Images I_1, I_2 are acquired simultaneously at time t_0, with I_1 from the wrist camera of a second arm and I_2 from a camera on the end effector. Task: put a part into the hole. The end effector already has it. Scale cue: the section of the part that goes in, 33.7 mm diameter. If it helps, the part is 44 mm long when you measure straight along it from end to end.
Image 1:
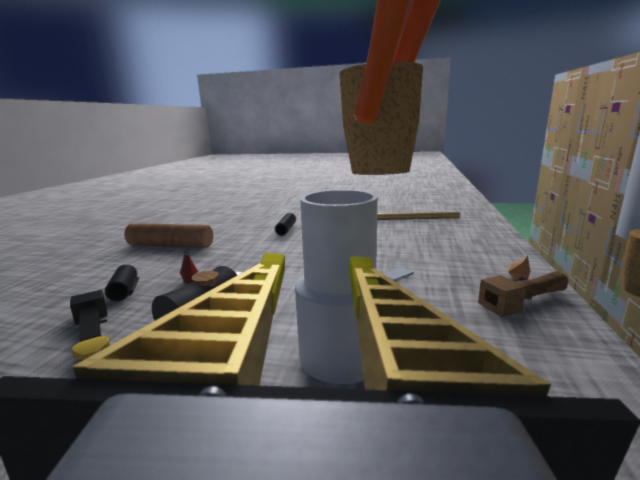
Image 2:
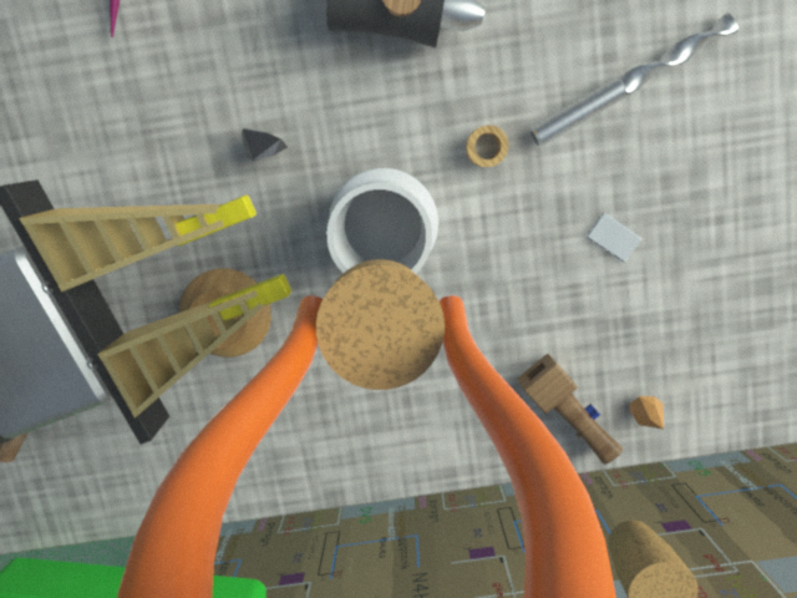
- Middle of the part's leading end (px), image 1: x=380, y=172
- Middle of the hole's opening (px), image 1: x=338, y=196
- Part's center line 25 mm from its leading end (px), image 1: x=380, y=115
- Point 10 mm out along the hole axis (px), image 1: x=338, y=176
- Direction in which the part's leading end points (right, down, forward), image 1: [0.04, 0.96, 0.26]
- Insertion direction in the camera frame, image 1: [0.03, 0.95, 0.32]
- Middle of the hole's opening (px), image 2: x=379, y=236
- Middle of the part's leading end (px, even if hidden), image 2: x=377, y=299
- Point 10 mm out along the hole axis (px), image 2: x=378, y=239
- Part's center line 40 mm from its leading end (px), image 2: x=380, y=326
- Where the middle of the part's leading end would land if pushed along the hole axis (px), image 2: x=379, y=292
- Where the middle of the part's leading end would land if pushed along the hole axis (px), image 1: x=380, y=198

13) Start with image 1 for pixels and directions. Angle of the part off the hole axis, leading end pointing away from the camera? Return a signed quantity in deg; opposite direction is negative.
-3

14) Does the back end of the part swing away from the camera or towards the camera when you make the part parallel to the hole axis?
Towards

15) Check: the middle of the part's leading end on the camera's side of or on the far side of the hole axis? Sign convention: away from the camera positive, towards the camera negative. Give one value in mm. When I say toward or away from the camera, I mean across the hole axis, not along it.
-6.1
